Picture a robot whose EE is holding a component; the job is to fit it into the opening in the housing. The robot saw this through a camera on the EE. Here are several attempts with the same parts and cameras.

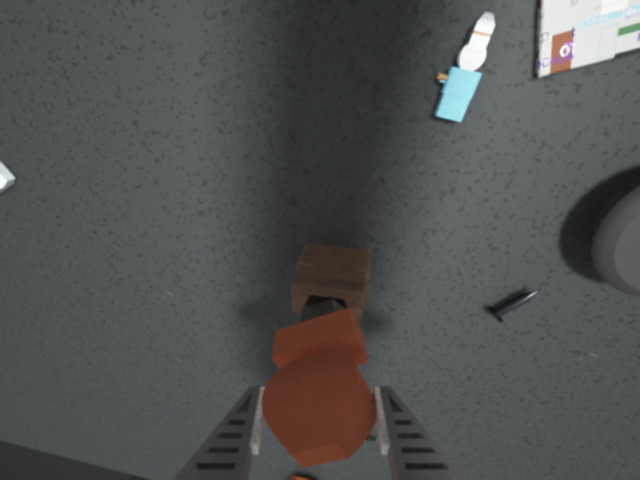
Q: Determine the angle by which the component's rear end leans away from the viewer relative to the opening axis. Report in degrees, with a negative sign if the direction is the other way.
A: -3
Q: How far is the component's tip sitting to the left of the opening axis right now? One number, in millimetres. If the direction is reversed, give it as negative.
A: 3
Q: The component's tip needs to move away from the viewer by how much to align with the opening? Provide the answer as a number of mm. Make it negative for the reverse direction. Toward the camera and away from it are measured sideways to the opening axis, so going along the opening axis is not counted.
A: -2
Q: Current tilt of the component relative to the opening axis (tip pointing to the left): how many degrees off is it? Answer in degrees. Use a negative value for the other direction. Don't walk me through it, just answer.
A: 11
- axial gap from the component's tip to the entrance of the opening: 3 mm

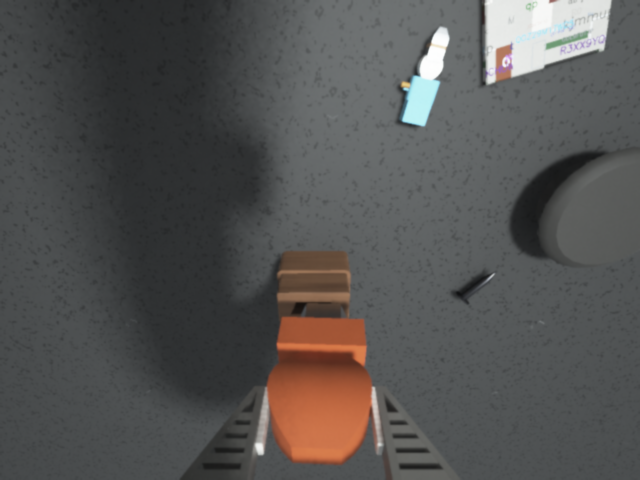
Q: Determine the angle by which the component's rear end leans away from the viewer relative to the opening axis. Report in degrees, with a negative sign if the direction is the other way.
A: 0
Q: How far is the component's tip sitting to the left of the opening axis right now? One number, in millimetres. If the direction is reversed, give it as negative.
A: -5
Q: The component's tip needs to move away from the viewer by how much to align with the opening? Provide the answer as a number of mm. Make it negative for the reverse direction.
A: 2
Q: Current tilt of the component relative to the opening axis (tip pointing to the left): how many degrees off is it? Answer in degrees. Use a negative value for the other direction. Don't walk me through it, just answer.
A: -2
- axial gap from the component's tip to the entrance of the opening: 3 mm
